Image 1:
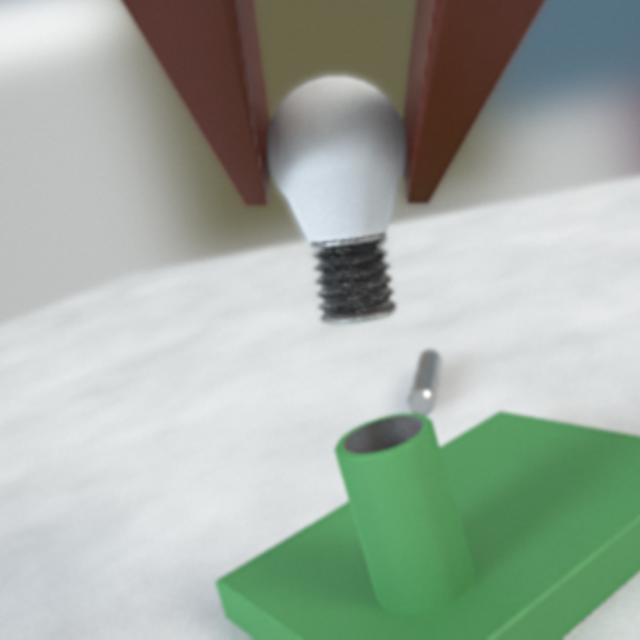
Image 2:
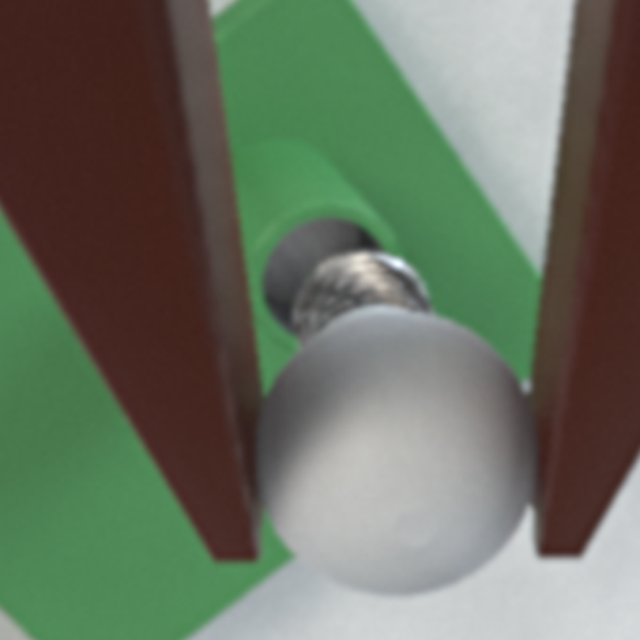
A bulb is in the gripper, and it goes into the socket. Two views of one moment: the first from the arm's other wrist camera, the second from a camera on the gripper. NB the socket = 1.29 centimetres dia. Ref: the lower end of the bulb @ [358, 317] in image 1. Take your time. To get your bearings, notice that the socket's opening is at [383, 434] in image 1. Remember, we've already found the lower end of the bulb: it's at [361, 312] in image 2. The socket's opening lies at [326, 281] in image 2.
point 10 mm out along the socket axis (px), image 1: [365, 372]
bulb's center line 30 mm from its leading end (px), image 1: [332, 115]
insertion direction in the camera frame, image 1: [0.27, 0.96, 0.07]
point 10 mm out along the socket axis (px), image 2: [351, 315]
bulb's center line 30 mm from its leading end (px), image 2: [404, 486]
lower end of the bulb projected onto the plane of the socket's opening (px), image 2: [311, 244]
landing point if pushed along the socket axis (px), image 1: [393, 440]
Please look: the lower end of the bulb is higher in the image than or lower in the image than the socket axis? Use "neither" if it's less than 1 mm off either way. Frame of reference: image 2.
higher
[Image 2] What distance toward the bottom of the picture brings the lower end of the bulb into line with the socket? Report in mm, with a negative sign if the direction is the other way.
3.8
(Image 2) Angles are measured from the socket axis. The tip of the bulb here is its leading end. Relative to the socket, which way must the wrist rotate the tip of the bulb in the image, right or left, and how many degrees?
Left, 8 degrees
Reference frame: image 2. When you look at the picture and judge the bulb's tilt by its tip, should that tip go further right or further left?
The tip should go further left.
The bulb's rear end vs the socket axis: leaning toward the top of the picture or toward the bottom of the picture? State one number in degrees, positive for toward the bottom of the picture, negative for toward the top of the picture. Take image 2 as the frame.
4
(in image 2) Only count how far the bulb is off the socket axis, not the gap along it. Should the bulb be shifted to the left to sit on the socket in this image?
No
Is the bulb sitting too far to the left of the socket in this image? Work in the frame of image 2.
Yes
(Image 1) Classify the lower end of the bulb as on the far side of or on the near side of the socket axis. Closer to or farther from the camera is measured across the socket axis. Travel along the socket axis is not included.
near side
